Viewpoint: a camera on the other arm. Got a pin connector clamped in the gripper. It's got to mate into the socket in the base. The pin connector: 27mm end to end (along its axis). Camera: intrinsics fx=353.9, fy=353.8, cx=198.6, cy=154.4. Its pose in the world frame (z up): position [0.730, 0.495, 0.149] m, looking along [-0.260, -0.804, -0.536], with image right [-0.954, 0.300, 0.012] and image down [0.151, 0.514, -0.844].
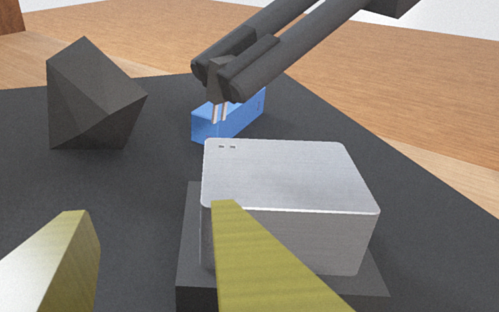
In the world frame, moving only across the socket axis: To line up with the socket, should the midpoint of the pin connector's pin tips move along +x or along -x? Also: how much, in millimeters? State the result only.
6 mm -x

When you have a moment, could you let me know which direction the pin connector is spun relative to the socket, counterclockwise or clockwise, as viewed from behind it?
Counterclockwise

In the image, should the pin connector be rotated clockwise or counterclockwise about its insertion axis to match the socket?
clockwise

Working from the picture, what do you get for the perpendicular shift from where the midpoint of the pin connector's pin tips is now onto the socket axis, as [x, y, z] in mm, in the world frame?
[-5.5, -1.4, 0.0]

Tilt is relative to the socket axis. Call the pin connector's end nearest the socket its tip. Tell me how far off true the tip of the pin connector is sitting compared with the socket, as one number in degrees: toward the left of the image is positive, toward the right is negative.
4°

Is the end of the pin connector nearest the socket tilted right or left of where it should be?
left

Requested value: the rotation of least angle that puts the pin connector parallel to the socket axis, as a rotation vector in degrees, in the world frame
[4, 3, 0]

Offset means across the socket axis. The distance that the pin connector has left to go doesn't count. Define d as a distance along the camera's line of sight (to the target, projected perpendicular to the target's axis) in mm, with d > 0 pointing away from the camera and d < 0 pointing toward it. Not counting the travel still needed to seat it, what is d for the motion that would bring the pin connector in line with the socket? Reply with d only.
3

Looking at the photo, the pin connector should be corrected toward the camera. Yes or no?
No

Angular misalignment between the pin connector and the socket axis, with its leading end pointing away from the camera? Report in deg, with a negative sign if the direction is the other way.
3
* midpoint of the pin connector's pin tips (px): (218, 121)
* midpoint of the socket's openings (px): (227, 146)
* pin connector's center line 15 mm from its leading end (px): (222, 88)
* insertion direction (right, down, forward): [-0.01, 0.84, 0.54]
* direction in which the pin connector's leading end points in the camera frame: [-0.08, 0.81, 0.58]
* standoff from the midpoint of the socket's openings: 14 mm
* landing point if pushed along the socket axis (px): (216, 149)
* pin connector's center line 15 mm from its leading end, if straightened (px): (219, 87)
